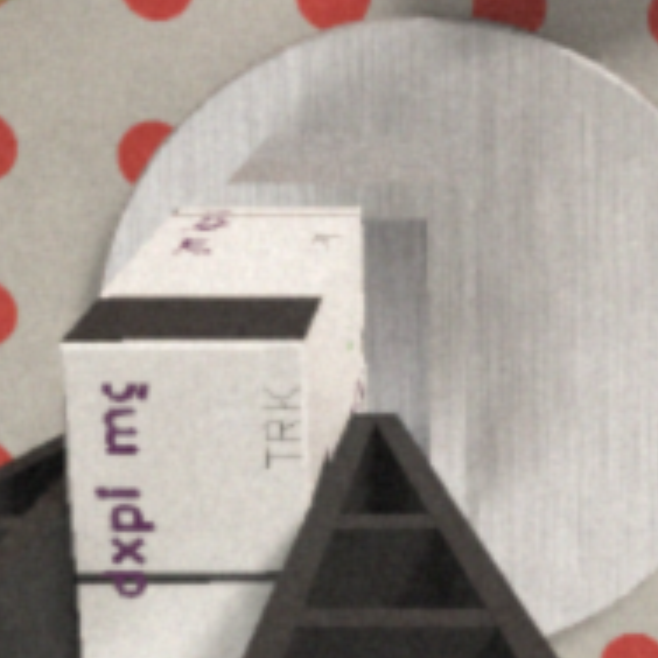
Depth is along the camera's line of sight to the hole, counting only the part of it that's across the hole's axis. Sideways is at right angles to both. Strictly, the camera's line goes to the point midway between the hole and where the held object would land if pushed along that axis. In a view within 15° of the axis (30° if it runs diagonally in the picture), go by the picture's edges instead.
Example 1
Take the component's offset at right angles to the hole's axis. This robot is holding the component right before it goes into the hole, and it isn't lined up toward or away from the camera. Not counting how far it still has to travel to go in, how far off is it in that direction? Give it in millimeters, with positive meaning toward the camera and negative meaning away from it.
+4.8 mm

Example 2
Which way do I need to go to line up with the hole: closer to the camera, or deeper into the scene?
Deeper into the scene.

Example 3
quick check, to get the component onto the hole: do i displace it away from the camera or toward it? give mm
away from the camera, 4.8 mm

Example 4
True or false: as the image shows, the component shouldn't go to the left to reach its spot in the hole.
True
